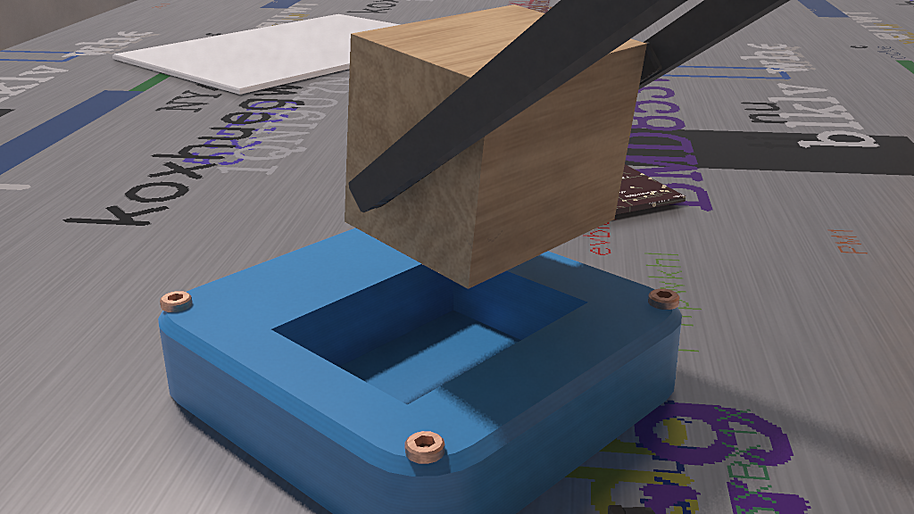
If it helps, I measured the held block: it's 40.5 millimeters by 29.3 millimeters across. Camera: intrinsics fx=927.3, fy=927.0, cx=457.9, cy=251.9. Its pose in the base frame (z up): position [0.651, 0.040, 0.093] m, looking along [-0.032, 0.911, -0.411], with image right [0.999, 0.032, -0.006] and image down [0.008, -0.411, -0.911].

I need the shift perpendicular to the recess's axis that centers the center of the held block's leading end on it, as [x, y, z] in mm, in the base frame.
[-8.6, -11.0, 0.0]
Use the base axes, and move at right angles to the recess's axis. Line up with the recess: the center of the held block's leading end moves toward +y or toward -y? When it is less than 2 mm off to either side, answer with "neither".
-y
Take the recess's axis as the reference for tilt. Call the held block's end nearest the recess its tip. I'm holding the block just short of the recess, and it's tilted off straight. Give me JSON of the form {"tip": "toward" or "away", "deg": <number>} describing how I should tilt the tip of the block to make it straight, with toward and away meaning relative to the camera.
{"tip": "toward", "deg": 4}
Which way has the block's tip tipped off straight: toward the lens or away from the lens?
Away from the lens, by 4°.
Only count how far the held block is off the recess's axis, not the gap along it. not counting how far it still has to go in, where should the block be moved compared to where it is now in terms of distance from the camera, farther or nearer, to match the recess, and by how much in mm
nearer, 10.7 mm
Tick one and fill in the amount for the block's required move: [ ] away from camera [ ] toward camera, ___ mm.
Toward camera, 10.7 mm
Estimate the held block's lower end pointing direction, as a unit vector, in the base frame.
[-0.10, 0.06, -0.99]
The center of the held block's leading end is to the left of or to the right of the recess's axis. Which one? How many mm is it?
9.0 mm right
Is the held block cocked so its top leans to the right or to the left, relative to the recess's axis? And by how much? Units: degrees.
5° right
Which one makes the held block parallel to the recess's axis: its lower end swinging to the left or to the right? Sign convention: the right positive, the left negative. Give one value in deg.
5
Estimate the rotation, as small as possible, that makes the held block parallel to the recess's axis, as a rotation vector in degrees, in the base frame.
[-4, -5, 0]
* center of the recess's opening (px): (433, 315)
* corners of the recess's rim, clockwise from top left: (270, 329), (452, 250), (588, 302), (407, 404)
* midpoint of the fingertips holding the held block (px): (459, 161)
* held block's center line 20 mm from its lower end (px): (495, 115)
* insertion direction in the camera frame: [0.01, 0.91, 0.41]
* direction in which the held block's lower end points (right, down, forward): [-0.09, 0.88, 0.47]
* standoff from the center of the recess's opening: 13.5 mm
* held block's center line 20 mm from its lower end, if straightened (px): (484, 112)
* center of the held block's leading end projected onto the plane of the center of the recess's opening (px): (483, 287)
